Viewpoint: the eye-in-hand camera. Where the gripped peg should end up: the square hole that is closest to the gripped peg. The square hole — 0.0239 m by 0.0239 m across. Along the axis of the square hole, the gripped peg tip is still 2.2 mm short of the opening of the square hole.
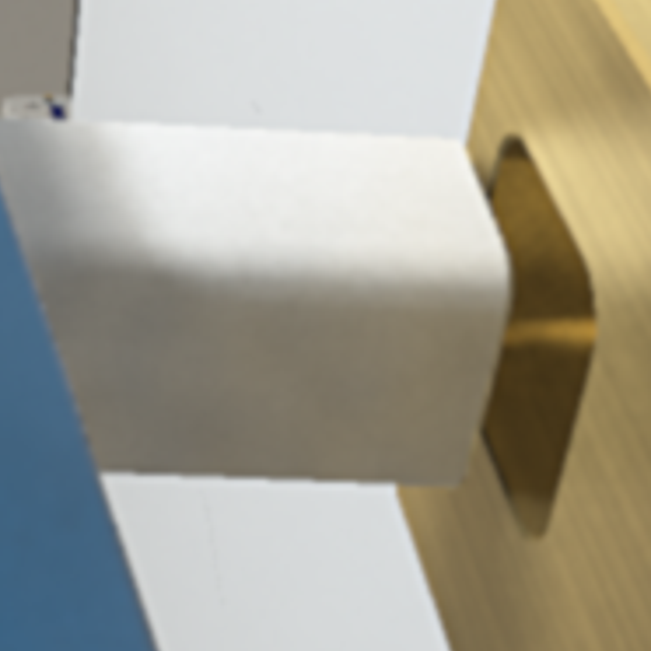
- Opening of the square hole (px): (521, 336)
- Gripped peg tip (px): (461, 311)
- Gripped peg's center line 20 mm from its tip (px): (203, 300)
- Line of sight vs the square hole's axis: 71°
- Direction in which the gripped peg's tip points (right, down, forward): [1.00, 0.04, 0.06]
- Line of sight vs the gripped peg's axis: 74°
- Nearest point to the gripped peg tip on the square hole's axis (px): (491, 336)
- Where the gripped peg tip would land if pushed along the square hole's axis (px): (489, 311)
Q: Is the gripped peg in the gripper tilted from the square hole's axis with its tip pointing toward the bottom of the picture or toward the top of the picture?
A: Down
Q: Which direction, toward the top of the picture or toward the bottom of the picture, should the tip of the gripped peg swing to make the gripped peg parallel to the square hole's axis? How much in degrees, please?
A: 3° up
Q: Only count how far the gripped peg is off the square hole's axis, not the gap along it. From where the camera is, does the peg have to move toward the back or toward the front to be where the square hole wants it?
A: front
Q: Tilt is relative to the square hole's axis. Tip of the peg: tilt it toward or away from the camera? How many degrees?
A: Away, 2°
